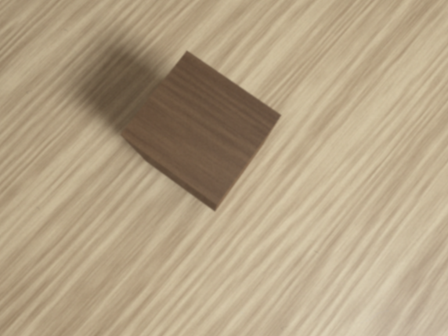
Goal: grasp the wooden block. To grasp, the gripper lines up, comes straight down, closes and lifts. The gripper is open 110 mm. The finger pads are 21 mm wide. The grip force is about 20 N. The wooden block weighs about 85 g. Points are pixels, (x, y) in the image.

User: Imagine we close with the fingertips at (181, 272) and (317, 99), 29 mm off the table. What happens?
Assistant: It's held firmly, and lifts cleanly.
